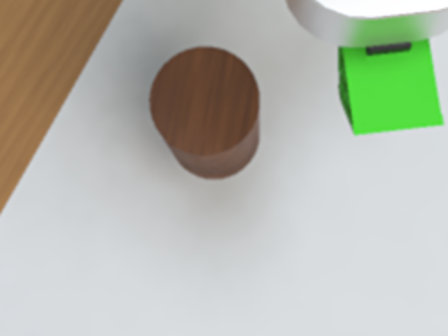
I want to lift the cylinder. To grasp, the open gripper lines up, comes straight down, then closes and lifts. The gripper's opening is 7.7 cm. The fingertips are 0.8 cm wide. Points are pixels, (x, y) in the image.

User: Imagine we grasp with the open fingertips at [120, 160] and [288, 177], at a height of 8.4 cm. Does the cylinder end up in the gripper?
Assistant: No.
